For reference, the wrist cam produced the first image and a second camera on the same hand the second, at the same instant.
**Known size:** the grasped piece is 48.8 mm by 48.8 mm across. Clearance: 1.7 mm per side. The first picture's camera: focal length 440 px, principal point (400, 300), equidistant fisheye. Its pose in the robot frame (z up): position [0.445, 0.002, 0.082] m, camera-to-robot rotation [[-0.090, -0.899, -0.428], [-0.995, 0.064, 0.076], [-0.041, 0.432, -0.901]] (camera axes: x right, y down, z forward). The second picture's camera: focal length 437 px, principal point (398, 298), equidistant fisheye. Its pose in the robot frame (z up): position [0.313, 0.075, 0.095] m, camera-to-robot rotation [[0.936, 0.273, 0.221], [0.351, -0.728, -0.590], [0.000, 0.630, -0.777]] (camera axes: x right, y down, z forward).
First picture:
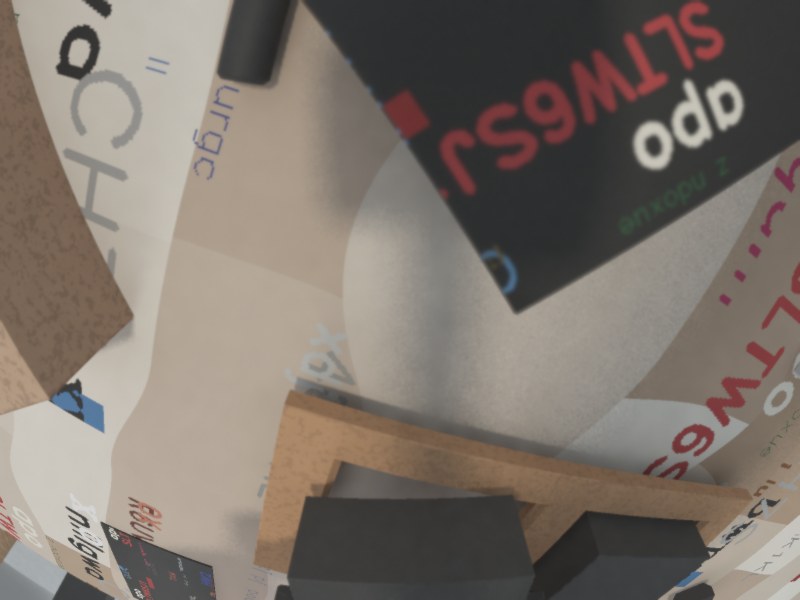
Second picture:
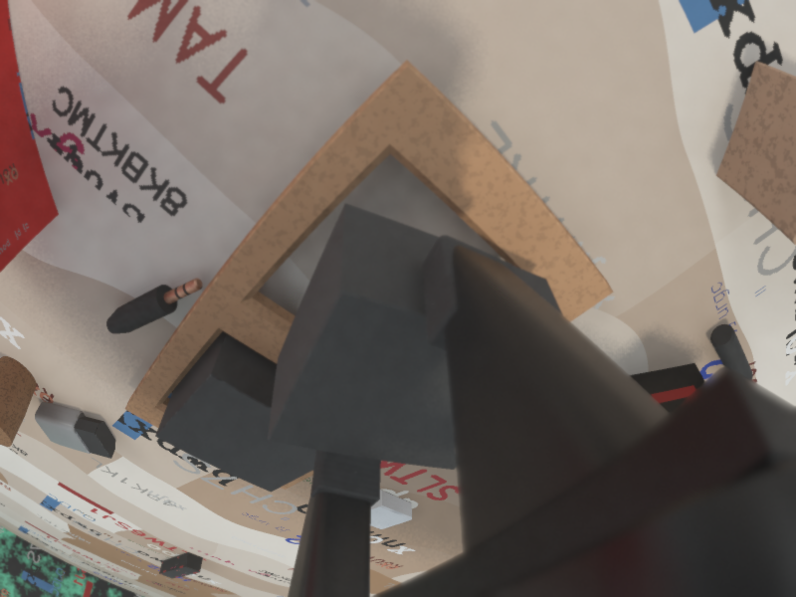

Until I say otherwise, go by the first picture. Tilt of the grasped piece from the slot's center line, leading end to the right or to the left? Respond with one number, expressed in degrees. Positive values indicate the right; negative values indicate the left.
-2

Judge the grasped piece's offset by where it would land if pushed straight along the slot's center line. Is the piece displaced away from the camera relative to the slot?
No

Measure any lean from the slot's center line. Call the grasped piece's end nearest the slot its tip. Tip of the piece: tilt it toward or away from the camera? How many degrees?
Toward, 5°

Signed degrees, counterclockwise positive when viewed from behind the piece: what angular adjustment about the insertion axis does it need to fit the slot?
-19
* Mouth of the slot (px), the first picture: (410, 545)
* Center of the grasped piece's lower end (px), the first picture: (408, 558)
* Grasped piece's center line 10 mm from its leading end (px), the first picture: (409, 588)
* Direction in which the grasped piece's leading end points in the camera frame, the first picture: [0.00, -0.35, 0.94]
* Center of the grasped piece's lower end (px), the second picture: (404, 320)
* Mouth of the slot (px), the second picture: (394, 300)
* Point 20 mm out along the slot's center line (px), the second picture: (393, 361)
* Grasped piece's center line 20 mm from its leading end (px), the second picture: (412, 390)
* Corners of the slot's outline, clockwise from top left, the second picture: (390, 157), (540, 298), (396, 395), (249, 302)
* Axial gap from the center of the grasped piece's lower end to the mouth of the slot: 6 mm
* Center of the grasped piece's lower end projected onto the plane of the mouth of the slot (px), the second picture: (404, 303)
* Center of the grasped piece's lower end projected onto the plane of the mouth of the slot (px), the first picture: (409, 540)

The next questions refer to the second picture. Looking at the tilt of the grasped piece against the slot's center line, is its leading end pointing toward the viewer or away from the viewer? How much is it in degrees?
Toward, 4°

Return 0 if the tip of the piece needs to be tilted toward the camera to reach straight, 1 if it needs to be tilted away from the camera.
1

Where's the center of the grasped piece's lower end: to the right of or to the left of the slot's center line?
Right

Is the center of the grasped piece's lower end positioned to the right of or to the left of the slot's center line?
Right
